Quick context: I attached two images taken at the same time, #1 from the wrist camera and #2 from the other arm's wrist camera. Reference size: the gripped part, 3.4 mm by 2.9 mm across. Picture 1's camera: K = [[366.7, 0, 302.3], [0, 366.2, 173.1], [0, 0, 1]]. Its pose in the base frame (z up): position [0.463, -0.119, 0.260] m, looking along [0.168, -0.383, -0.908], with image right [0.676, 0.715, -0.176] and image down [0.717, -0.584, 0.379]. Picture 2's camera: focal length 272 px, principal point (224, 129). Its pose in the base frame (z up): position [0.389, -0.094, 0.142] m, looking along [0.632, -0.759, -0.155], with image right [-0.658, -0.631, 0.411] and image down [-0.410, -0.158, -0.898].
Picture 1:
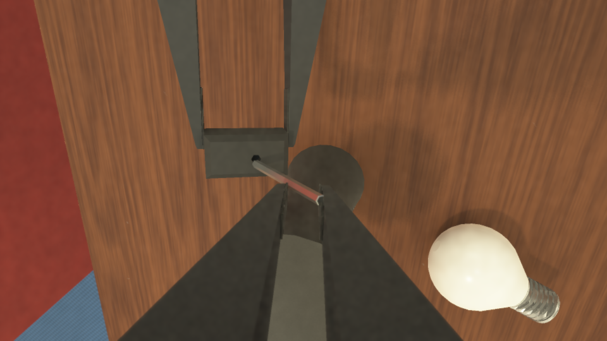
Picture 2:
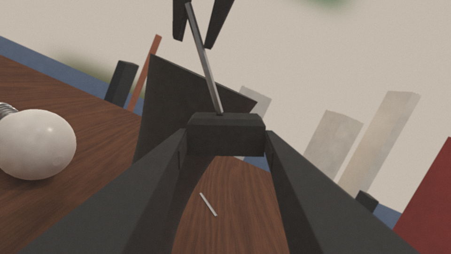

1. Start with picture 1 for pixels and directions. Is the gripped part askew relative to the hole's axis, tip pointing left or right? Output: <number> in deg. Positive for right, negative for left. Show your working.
Tip at (255, 163)
30 mm back along its center line: (291, 183)
If it were straight, that would be at (265, 189)
The difference has a component of 26.3 px right
At about 3.05 px/mm, that's 26.3 / 3.05 = 8.6 mm
Its tail end leans asin(8.6 / 30) = 17° that way, so its tip points left
Answer: -17

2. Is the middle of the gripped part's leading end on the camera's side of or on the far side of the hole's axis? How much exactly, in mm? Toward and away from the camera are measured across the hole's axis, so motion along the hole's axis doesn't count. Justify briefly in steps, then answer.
Picture 1: tip at (255, 163), hole at (256, 159)
Picture 2: tip at (220, 113), hole at (219, 115)
Let g be the gap along the axis, d the offset away from picture 1's camera, and s the offset to the right in picture 1
s ≈ -0.8 mm
In picture 1 it looks 1.6 mm out along the axis: 0.29 g + 0.96 d + 0.01 s = 1.6
In picture 2 it looks 0.9 mm out along the axis: 0.98 g + 0.2 d - 0.07 s = 0.9
Solving: g = 0.6 mm, d = 1.5 mm
Answer: Far side, 1.5 mm

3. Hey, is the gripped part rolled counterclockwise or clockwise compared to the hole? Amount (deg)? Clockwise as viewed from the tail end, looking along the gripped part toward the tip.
Unclear from this view: probably between 21° clockwise and 8° counterclockwise. I'd look again from closer, or from another side.
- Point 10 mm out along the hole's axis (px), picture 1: (259, 166)
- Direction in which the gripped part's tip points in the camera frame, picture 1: [-0.50, -0.25, 0.83]
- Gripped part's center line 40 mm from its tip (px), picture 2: (193, 23)
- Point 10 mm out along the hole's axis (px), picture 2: (219, 93)
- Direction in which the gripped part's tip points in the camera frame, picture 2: [0.28, 0.92, 0.28]
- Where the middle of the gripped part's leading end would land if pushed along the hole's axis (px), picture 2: (220, 114)
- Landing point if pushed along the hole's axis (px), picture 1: (255, 163)
